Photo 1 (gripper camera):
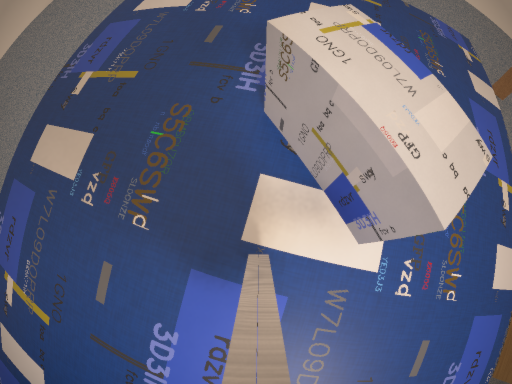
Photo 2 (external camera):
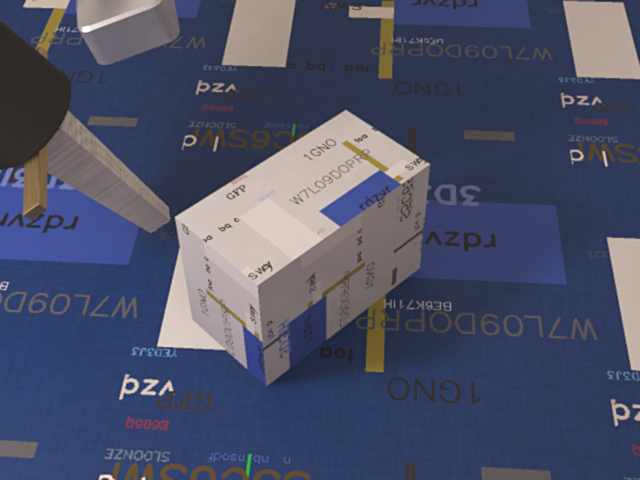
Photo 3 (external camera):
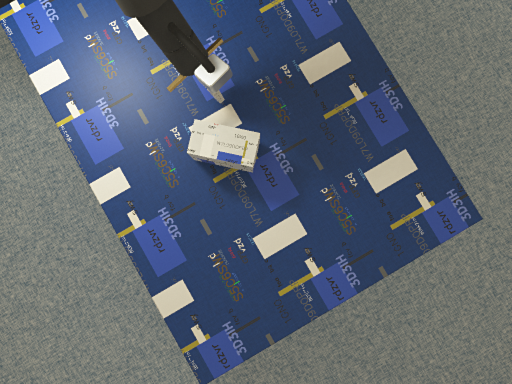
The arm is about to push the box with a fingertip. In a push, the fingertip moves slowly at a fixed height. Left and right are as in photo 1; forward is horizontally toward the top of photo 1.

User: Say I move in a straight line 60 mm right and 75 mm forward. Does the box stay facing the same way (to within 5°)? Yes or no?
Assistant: Yes

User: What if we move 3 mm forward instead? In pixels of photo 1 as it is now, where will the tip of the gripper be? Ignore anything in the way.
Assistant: (258, 258)

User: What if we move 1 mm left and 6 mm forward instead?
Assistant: (257, 252)

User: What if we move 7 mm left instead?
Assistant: (246, 263)

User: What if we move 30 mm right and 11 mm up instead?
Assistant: (315, 263)

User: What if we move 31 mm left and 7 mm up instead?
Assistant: (201, 262)

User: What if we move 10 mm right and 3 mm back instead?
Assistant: (275, 268)

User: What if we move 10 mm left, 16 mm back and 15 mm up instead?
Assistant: (239, 295)
